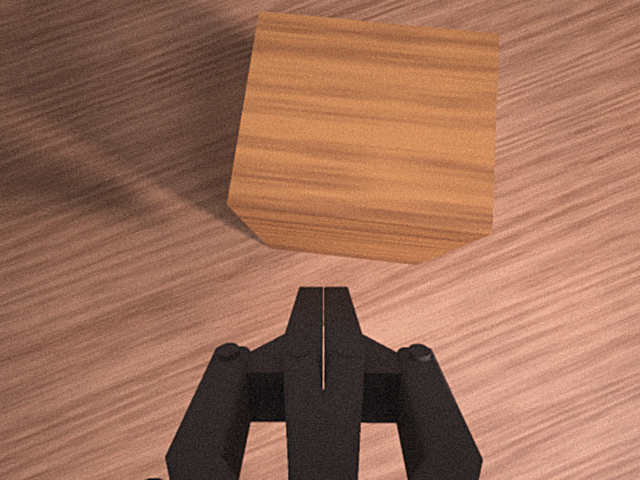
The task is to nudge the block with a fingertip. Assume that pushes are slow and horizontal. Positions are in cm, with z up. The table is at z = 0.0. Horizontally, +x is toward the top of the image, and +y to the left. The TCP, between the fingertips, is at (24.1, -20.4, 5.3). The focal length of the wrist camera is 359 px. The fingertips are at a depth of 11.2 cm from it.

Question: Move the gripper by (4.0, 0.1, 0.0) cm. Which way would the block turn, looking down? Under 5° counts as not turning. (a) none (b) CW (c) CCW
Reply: b

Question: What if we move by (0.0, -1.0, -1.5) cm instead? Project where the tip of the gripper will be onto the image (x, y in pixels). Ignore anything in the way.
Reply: (351, 305)

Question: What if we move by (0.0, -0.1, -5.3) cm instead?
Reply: (325, 305)

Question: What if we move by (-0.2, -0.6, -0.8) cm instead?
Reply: (342, 310)

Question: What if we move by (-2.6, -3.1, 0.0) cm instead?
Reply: (429, 394)

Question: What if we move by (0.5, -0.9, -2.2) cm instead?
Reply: (347, 293)

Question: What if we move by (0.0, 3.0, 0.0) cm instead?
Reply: (228, 305)

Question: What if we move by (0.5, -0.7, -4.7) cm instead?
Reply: (340, 294)
